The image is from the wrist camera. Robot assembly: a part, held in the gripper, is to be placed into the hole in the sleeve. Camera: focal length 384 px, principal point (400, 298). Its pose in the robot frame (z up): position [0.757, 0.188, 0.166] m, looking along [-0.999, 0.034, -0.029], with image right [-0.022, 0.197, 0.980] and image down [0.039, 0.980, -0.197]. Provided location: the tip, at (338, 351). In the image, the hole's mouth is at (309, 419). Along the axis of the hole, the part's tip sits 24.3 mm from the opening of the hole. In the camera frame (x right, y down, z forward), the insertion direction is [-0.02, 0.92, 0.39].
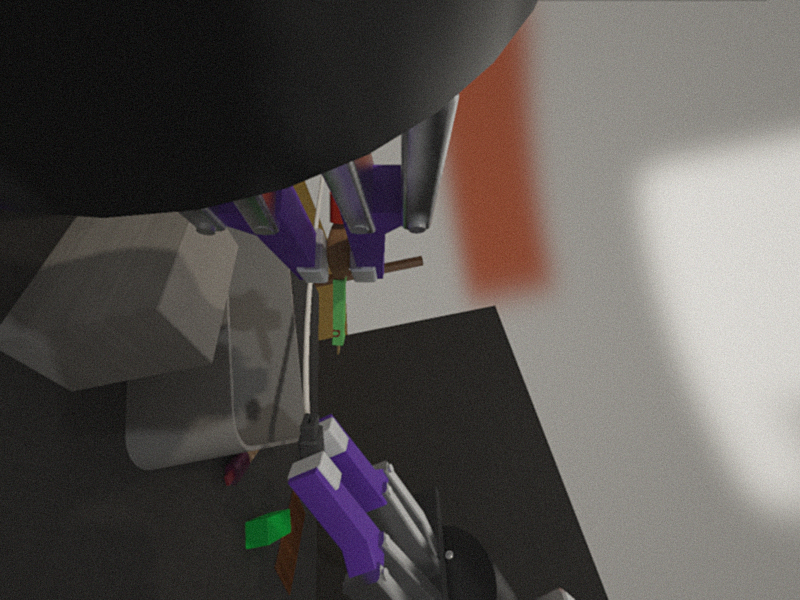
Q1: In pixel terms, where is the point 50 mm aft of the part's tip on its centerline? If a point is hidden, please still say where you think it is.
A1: (340, 249)

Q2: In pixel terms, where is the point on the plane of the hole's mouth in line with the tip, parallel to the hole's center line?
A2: (340, 395)

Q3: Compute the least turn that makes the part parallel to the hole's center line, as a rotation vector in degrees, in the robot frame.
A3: [4, 0, -5]

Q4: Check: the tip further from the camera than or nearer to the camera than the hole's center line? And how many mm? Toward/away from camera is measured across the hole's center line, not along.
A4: Further, 14.6 mm

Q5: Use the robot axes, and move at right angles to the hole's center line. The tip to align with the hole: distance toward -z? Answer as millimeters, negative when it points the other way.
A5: 12.0

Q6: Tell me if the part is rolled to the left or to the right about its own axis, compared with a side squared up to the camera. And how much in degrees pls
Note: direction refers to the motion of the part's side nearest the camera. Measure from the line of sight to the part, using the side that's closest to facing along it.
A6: Unclear from this view: somewhere between 27 degrees left and 11 degrees right. A closer look or another angle would help.

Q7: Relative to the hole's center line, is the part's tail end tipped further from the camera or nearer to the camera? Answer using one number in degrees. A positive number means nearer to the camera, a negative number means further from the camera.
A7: 6

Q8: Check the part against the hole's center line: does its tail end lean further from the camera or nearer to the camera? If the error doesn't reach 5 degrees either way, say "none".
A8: Nearer

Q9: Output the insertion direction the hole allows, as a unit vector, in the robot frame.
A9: [-0.35, 0.91, -0.21]

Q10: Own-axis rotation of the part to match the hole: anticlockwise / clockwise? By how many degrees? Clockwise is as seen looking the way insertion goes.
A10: Hard to tell from this view: probably between 26 degrees clockwise and 13 degrees anticlockwise. I'd look again from closer, or from another side.

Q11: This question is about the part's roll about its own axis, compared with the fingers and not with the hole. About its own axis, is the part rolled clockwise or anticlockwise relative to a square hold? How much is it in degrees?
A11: Unclear from this view: probably between 27 degrees clockwise and 12 degrees anticlockwise. I'd look again from closer, or from another side.

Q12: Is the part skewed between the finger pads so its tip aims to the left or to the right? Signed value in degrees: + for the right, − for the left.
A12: -5

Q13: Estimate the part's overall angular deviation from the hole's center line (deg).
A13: 7 degrees
